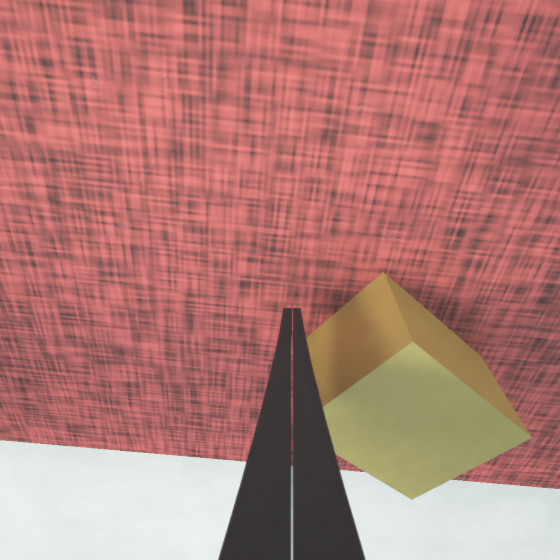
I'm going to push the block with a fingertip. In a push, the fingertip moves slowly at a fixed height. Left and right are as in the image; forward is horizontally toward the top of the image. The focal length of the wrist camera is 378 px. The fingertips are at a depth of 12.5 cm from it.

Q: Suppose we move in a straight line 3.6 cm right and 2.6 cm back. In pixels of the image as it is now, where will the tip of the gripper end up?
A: (390, 376)

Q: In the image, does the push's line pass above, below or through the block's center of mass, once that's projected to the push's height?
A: Through it

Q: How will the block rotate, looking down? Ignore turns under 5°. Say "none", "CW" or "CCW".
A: none

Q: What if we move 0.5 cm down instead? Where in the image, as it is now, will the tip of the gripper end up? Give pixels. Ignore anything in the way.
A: (291, 307)
